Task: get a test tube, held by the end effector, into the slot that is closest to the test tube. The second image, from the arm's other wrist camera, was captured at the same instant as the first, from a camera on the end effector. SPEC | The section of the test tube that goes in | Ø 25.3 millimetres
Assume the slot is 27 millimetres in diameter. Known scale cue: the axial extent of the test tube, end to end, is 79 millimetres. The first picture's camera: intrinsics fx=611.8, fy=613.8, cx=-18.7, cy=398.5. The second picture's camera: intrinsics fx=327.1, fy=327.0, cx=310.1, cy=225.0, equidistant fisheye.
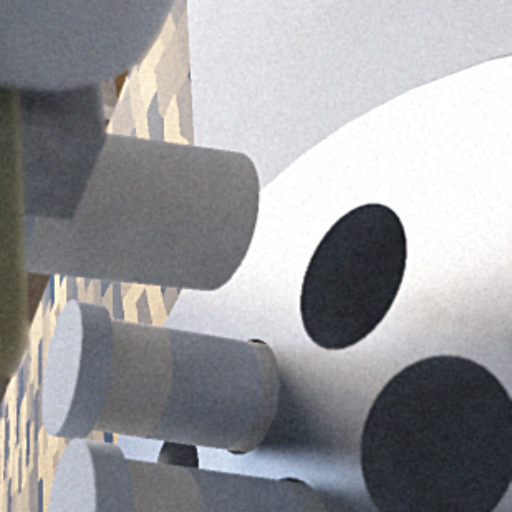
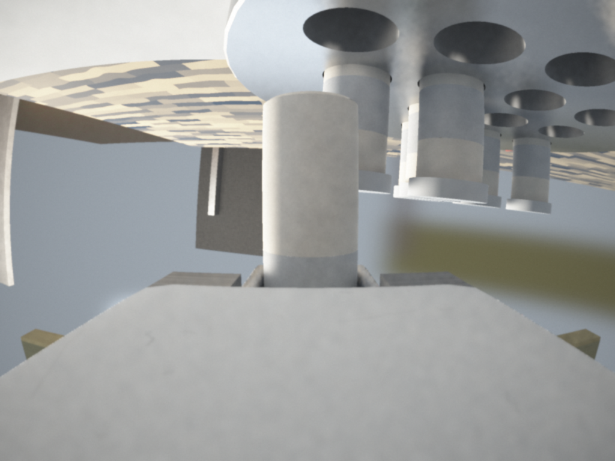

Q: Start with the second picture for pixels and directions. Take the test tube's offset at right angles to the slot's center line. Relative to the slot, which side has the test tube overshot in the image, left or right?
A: Left
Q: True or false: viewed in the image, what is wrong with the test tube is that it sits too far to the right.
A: False
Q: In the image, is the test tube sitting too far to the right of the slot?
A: No
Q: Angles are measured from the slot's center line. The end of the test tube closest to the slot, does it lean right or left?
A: It leans left.
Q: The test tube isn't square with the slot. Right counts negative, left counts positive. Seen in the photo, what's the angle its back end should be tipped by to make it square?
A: 4°
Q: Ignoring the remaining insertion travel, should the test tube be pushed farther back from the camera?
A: No.
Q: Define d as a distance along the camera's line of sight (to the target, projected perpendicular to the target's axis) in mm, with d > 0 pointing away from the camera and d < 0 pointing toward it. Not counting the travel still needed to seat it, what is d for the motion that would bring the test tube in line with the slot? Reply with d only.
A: -1.7
